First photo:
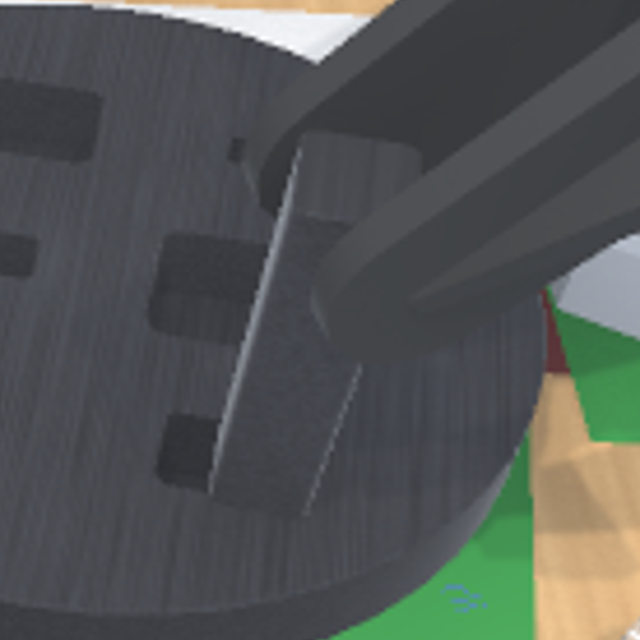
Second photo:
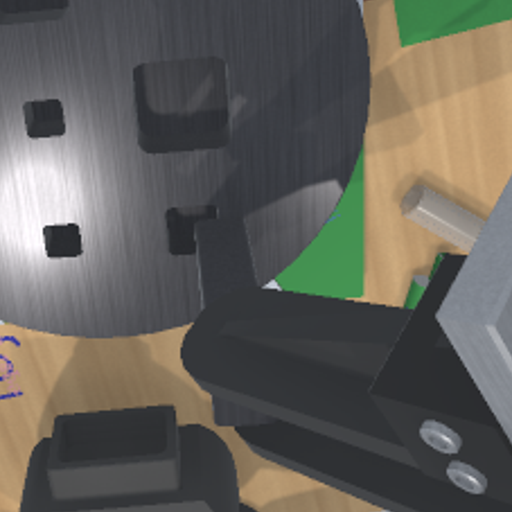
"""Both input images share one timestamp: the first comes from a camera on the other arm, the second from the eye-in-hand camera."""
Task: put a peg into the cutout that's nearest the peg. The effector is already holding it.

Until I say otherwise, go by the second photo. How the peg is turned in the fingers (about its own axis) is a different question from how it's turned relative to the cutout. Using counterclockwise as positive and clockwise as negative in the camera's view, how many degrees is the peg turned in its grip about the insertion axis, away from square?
-27.4°
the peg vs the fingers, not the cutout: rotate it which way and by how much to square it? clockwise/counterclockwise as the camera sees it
counterclockwise, 27.4°
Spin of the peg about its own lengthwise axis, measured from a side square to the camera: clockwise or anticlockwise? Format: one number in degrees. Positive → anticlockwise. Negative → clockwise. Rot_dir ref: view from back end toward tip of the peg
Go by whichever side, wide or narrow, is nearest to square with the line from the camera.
-4.5
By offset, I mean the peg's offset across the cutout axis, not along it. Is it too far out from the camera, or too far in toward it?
Too far out from the camera, 2.5 mm.
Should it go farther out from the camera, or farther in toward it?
Farther in toward the camera, 2.5 mm.
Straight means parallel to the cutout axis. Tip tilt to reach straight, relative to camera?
7.3° away from the camera.
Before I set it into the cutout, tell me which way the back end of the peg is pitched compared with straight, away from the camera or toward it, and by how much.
Away from the camera by 7.3°
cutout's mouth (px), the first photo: (210, 454)
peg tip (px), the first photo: (262, 472)
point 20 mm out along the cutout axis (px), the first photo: (241, 333)
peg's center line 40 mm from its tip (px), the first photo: (336, 243)
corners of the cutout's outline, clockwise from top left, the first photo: (165, 410), (266, 427), (258, 501), (153, 482)
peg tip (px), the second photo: (221, 238)
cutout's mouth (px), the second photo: (193, 230)
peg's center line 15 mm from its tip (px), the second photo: (227, 280)
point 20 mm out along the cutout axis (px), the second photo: (197, 275)
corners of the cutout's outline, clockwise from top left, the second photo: (163, 208), (218, 203), (221, 251), (168, 256)
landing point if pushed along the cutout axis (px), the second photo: (220, 237)
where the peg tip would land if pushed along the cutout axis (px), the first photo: (260, 477)
